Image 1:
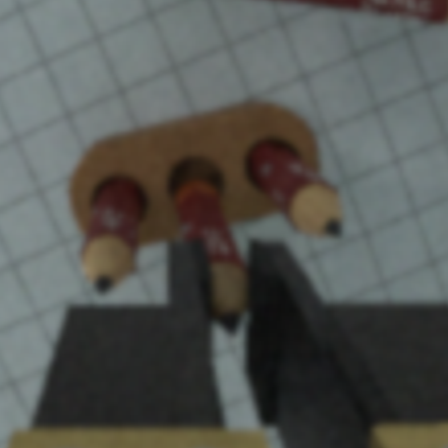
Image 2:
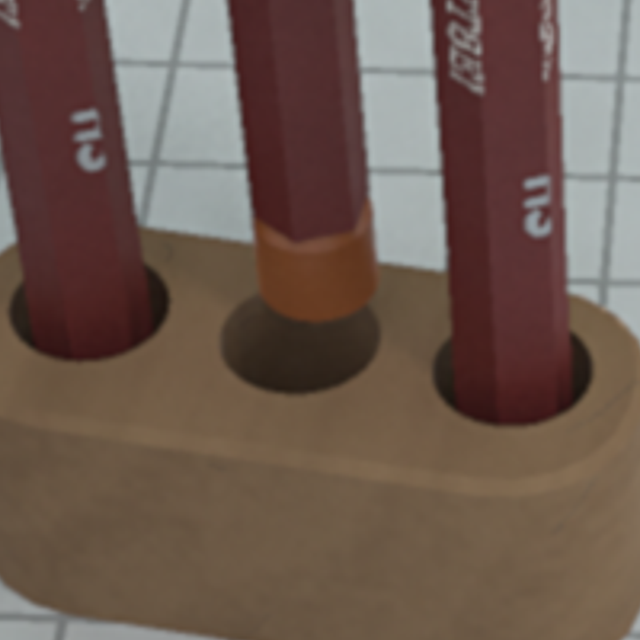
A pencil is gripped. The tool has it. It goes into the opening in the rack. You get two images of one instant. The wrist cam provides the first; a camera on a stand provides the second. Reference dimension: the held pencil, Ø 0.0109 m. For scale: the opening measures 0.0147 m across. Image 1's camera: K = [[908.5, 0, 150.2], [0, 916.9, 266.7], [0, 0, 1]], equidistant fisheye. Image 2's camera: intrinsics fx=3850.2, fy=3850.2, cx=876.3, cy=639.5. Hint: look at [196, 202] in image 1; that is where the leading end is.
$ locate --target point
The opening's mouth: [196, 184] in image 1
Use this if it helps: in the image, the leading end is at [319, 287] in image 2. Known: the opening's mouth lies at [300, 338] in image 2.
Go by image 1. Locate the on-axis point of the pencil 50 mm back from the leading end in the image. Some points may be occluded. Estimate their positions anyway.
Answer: [209, 247]
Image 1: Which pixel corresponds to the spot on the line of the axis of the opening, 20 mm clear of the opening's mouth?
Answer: [200, 198]
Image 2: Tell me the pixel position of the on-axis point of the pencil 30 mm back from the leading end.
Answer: [293, 30]
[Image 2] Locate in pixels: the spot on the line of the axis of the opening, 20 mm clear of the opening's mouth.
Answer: [282, 172]
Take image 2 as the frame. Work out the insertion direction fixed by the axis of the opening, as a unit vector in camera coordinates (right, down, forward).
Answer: [-0.03, 0.66, 0.75]
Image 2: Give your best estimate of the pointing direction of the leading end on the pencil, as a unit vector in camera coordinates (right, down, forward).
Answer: [-0.03, 0.66, 0.75]
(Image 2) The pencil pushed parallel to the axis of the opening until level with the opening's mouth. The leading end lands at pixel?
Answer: [321, 309]
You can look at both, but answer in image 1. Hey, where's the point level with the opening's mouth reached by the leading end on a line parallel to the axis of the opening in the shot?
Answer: [196, 201]
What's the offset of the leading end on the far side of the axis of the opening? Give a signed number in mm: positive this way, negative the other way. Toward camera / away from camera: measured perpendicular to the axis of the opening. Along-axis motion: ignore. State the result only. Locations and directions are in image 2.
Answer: 3.5
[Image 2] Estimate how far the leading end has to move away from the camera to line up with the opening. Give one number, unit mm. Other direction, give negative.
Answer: -3.5
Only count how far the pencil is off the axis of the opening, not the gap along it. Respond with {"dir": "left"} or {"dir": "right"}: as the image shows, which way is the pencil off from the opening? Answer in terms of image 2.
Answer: {"dir": "right"}
